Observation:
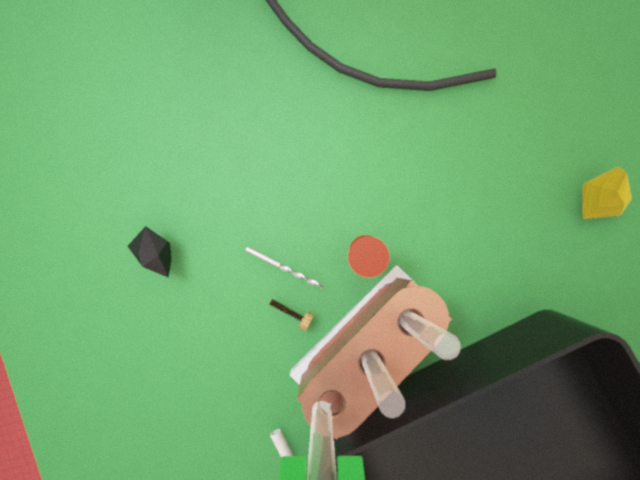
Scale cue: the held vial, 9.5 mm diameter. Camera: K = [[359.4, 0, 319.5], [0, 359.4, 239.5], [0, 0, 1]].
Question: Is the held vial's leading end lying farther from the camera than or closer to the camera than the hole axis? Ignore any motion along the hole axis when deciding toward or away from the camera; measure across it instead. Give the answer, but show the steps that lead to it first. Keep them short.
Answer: Leading end at (321,410), hole at (332,404)
Gap along the axis ≈ 1.5 mm
Pushed straight in, it lands at (321,408)
Its miss has a component of 4.2 px farther from the camera
Scale that way ≈ 2.04 px/mm
Offset = 4.2 / 2.04 = 2.1 mm
Answer: Farther
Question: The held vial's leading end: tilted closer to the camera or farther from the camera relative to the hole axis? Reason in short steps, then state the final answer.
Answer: If it were straight, the held vial would be seen about 22° from end-on
It's seen about 17° from end-on
Its rear end leans 22 - 17 = 5° closer to the camera, so its leading end points farther from the camera
Answer: Farther
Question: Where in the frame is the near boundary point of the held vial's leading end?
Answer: (321,401)
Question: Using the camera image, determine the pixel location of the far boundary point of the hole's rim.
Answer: (332,416)
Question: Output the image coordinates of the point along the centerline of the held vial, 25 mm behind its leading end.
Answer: (321,429)
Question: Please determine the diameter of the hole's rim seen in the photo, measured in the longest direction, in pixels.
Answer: 25
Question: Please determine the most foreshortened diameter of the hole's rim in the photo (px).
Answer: 24
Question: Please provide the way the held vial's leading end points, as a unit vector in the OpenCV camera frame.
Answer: [0.00, 0.14, 0.99]
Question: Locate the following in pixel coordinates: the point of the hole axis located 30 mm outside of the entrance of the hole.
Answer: (333,432)
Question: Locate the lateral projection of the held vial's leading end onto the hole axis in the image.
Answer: (332,405)
